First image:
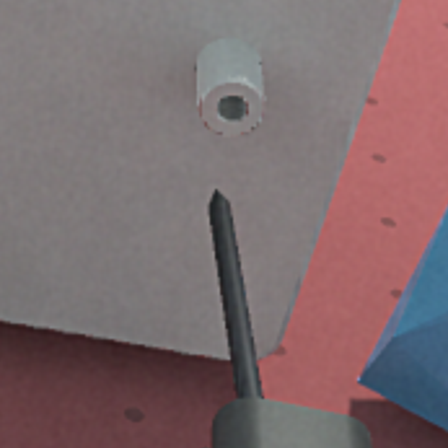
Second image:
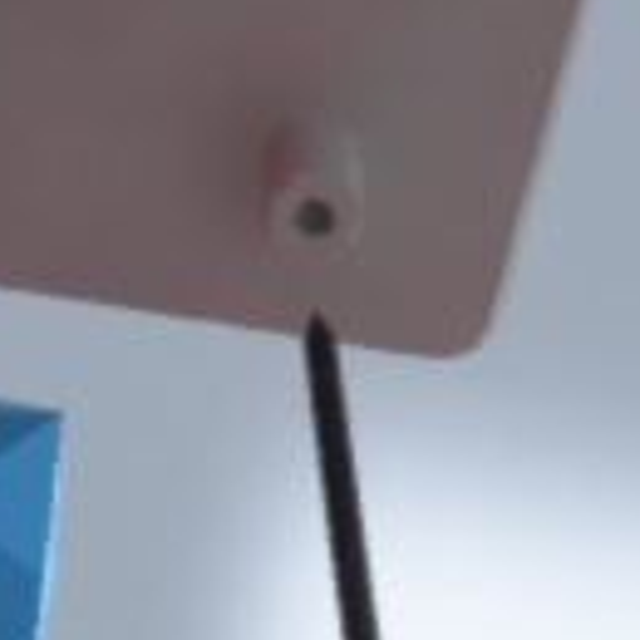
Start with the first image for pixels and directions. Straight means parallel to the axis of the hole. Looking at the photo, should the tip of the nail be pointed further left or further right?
It should be pointed further right.
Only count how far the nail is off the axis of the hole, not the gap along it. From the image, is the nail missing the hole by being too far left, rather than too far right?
Yes
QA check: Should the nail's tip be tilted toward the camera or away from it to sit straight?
The tip should be tilted 4° toward the camera.
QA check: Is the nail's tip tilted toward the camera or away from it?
The tip is tilted 4° away from the camera.
